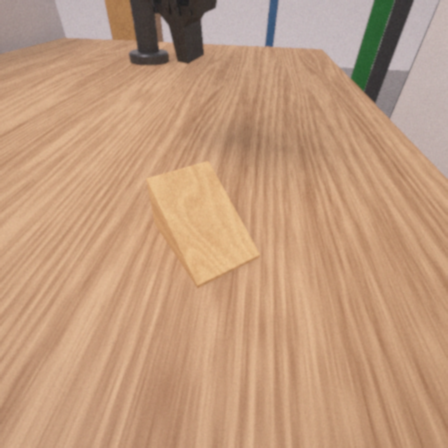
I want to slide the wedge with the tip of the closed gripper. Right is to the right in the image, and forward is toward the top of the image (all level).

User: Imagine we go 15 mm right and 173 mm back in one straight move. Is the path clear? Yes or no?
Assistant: Yes
